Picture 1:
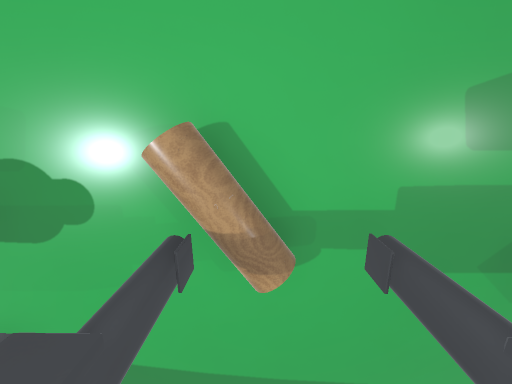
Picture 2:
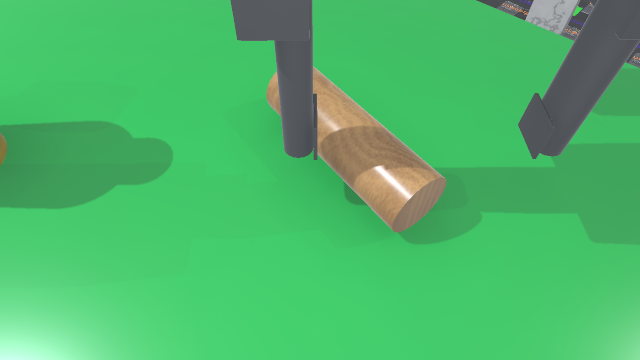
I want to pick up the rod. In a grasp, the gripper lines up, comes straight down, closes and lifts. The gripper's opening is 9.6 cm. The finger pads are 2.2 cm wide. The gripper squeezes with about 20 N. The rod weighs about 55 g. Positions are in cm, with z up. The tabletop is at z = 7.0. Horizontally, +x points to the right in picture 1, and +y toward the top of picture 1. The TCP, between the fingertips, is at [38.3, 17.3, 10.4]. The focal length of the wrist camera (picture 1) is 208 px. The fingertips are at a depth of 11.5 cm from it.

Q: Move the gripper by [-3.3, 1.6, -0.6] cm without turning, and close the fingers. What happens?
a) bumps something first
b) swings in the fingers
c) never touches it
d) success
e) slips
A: e

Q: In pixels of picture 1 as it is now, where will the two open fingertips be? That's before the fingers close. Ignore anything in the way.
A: [136, 219] and [305, 219]
